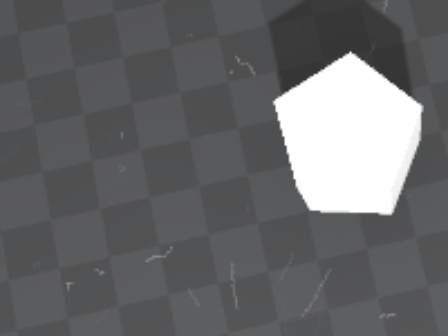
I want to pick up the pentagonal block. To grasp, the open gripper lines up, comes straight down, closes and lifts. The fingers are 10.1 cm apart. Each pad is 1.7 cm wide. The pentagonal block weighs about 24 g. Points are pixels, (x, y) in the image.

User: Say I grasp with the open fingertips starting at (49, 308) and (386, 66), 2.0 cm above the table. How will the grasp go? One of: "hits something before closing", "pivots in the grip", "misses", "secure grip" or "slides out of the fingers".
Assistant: secure grip
